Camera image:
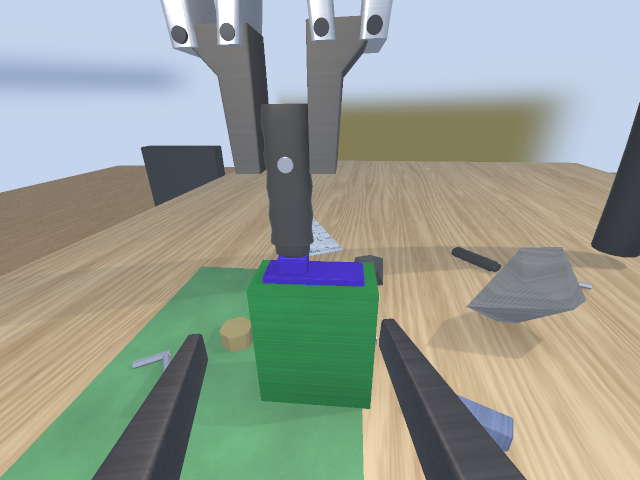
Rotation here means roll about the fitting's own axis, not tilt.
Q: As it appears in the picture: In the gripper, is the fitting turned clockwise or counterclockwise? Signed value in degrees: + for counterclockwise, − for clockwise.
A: 0
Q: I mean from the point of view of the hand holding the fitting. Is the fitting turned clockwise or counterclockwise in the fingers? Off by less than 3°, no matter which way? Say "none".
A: none
